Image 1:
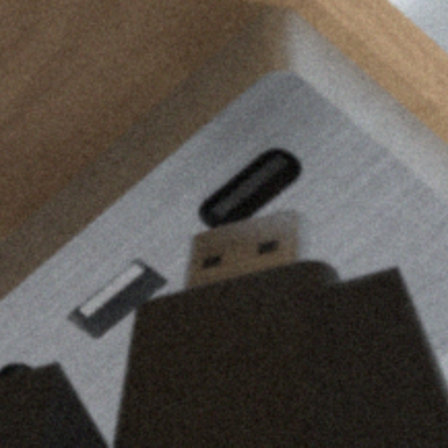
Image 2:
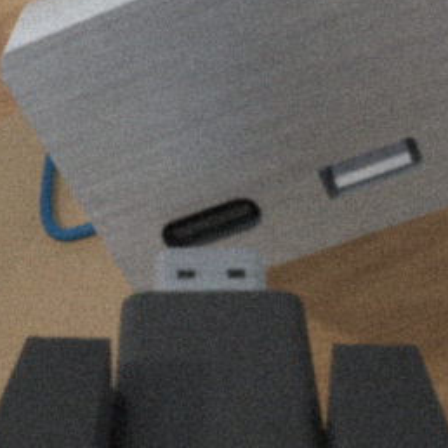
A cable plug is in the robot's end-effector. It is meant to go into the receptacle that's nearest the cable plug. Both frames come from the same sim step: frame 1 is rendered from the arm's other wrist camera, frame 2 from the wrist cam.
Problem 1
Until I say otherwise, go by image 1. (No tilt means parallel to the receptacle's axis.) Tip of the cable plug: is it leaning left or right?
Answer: Right.

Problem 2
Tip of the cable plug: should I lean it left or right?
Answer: Left.

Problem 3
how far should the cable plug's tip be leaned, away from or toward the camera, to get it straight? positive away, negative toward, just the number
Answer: +2°

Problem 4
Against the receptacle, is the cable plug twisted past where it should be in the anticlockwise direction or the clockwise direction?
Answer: clockwise

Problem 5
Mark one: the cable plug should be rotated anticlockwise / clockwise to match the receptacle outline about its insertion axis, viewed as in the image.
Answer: anticlockwise
